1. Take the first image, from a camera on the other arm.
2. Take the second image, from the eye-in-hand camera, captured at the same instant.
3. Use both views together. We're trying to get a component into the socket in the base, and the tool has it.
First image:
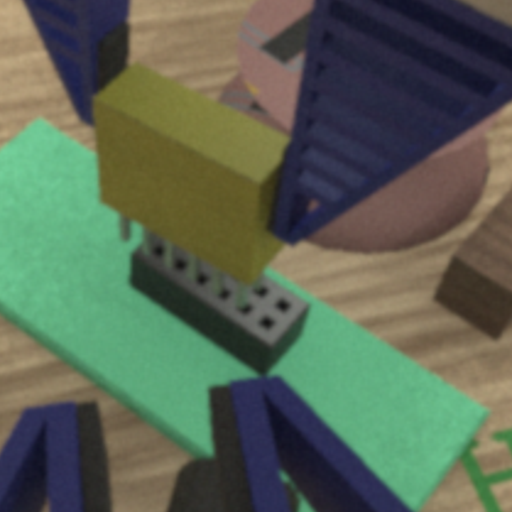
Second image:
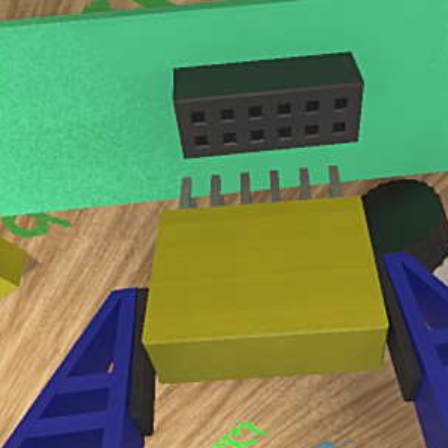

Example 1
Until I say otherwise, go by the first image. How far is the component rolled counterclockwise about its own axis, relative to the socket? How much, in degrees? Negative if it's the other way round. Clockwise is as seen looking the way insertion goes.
2
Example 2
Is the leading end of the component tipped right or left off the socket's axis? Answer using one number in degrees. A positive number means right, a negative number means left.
4
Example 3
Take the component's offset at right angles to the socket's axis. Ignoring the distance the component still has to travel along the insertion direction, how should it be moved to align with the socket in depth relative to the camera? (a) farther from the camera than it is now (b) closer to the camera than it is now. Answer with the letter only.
a
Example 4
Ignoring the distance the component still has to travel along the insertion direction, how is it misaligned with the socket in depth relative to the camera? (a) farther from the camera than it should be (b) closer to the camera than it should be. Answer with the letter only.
b
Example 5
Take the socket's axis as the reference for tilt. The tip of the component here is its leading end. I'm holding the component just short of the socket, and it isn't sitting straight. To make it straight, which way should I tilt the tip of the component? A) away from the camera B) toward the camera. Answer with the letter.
A
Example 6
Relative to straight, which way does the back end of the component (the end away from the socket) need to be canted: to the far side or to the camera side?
Camera side
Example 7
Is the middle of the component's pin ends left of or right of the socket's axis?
left
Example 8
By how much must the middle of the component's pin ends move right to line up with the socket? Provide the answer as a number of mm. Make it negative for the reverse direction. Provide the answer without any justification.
5.8
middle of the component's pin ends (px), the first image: (190, 261)
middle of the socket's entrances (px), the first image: (220, 277)
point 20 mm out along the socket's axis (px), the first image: (231, 210)
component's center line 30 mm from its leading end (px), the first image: (194, 141)
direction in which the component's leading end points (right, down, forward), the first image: [0.01, 0.58, 0.81]
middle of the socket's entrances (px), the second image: (270, 123)
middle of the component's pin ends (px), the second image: (260, 185)
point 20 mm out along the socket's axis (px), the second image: (285, 198)
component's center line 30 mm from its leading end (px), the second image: (266, 328)
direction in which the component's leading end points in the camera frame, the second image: [-0.02, -0.73, 0.68]
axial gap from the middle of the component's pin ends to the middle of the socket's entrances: 9.0 mm
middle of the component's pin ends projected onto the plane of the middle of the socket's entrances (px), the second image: (256, 154)
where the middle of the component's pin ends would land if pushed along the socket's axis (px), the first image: (186, 290)
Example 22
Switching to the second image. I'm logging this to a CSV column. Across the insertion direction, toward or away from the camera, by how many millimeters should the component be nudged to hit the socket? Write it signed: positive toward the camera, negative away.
6.2
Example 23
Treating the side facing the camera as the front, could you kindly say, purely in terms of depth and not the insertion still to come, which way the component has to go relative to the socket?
Toward the front
